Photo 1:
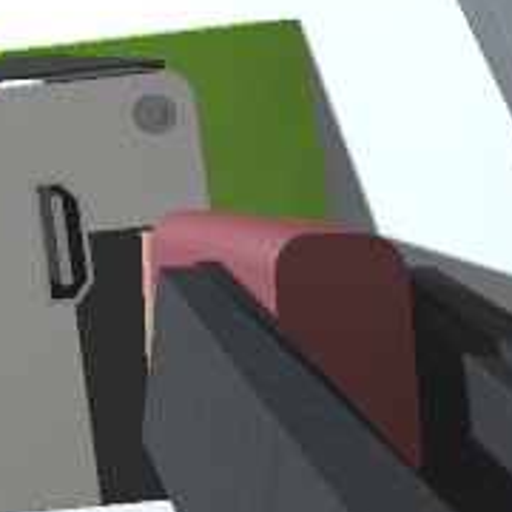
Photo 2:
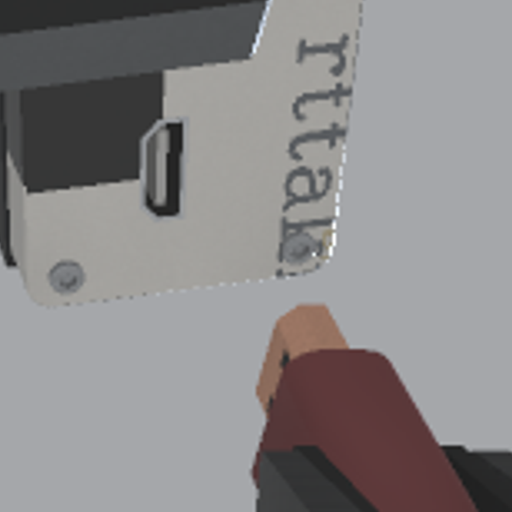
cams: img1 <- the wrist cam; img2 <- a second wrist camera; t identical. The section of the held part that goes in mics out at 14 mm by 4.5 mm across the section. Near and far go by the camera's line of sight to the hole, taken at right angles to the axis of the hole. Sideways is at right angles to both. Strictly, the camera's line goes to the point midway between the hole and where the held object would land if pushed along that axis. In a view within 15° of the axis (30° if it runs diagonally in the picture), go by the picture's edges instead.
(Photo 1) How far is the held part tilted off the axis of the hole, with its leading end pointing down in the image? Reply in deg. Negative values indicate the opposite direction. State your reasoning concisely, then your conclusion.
Leading end at (167, 306)
30 mm back along its center line: (332, 357)
If it were straight, that would be at (304, 392)
The difference has a component of 35.2 px up in the image
At about 14.07 px/mm, that's 35.2 / 14.07 = 2.5 mm
Its tail end leans asin(2.5 / 30) = 5° that way, so its leading end points down in the image
Answer: 5
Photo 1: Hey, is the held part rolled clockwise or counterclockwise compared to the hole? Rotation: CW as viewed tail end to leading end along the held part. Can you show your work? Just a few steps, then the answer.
Across its leading end, its midline runs from (163, 231) to (171, 381)
Matched to the hole, that would run from (155, 231) to (179, 381)
So it's rolled about 7° clockwise
Answer: Clockwise
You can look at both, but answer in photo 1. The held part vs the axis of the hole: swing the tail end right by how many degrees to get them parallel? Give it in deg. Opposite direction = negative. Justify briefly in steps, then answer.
Leading end at (167, 306)
30 mm back along its center line: (332, 357)
If it were straight, that would be at (304, 392)
The difference has a component of 29.3 px right
At about 14.21 px/mm, that's 29.3 / 14.21 = 2.1 mm
Its tail end leans asin(2.1 / 30) = 4° that way, so its leading end points left
Answer: -4
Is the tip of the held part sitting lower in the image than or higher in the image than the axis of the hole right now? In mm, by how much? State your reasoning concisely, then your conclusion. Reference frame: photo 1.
Leading end at (167, 306), hole at (63, 241)
Gap along the axis ≈ 39.6 mm
Pushed straight in, it lands at (63, 240)
Its miss has a component of 0.7 px up in the image
Scale that way ≈ 8.01 px/mm
Offset = 0.7 / 8.01 = 0.1 mm
Answer: Higher, 0.1 mm
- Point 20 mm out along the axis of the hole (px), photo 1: (108, 270)
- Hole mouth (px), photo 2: (163, 171)
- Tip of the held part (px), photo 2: (286, 355)
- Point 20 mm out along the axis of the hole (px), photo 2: (217, 252)
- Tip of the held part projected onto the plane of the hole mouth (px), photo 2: (163, 171)
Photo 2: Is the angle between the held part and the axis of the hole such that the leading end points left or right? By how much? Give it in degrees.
Right, 6°
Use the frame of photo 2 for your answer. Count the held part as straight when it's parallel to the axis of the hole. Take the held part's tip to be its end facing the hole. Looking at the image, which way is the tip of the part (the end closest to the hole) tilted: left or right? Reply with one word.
right
